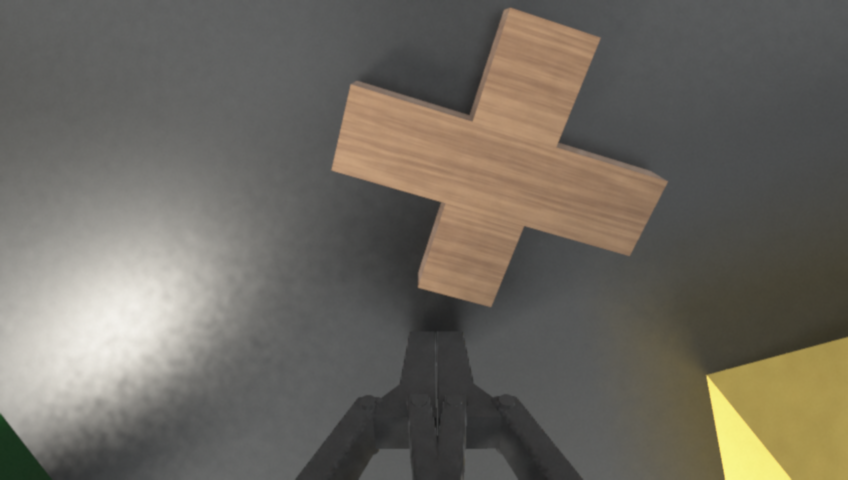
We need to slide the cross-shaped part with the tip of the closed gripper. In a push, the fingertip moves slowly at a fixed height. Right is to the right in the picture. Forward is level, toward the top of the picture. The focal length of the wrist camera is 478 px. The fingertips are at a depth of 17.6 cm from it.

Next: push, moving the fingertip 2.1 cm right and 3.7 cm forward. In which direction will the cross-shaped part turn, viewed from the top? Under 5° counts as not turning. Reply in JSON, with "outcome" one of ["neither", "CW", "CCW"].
{"outcome": "CCW"}
